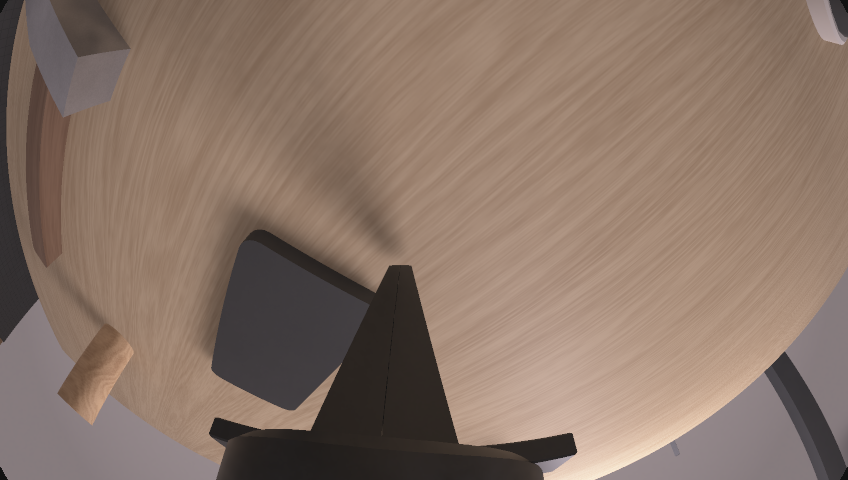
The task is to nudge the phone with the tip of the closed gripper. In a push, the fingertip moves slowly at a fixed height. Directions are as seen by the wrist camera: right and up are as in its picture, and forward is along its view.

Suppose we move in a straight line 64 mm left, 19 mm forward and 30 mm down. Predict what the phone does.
It slides, and turns counterclockwise by about 10° (seen from above).

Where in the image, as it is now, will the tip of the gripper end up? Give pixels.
(281, 321)

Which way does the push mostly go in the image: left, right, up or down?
left

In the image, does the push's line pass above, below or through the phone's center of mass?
Above it

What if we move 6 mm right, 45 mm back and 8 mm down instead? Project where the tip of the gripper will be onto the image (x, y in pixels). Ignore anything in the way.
(411, 315)
